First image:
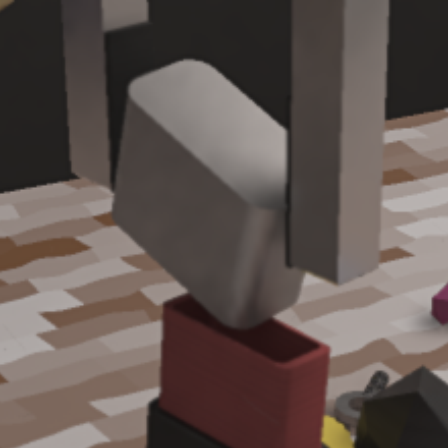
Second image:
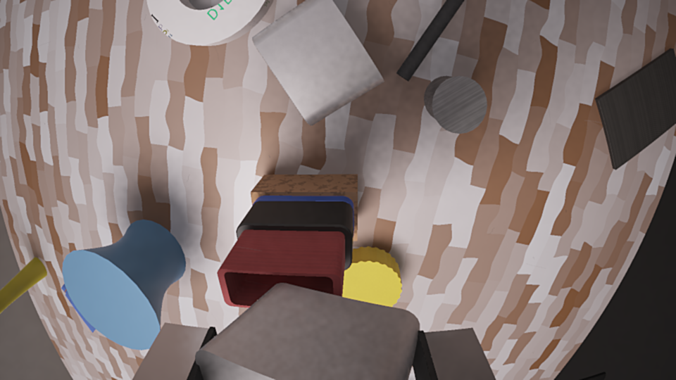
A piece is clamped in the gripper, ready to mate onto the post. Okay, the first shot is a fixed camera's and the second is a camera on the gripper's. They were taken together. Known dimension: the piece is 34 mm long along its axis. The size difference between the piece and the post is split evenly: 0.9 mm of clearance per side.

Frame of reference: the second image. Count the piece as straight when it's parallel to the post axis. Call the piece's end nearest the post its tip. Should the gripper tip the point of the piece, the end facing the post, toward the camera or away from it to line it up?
Toward the camera

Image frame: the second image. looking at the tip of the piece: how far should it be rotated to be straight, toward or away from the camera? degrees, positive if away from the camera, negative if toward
-5°

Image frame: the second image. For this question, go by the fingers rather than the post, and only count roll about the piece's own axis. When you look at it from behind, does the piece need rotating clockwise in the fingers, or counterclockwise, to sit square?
counterclockwise

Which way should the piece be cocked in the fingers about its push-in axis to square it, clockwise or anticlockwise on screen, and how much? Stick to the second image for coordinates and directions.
anticlockwise, 2°

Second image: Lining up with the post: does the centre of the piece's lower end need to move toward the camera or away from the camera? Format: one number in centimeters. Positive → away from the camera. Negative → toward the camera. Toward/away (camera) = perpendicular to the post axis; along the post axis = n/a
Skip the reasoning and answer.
-0.16

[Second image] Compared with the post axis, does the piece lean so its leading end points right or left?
Right

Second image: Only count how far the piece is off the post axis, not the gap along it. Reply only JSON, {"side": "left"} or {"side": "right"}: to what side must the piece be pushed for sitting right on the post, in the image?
{"side": "left"}

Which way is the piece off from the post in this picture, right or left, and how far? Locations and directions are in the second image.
Right, 19.3 mm

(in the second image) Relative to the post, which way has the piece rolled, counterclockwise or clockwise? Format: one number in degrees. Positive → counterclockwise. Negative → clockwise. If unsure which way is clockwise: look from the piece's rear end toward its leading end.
-1
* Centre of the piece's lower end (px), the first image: (204, 254)
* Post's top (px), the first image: (245, 325)
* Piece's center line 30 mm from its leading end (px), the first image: (226, 147)
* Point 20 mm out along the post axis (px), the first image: (251, 238)
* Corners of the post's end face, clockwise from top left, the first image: (158, 303), (208, 284), (335, 348), (286, 370)
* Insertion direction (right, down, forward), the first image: [-0.12, 0.84, 0.53]
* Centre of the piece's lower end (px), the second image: (340, 327)
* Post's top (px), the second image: (278, 292)
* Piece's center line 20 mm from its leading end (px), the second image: (309, 373)
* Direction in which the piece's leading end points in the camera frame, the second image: [0.36, -0.21, 0.91]
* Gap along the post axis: 0.76 cm
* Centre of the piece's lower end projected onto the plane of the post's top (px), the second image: (341, 309)
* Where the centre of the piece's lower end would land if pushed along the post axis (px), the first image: (203, 286)
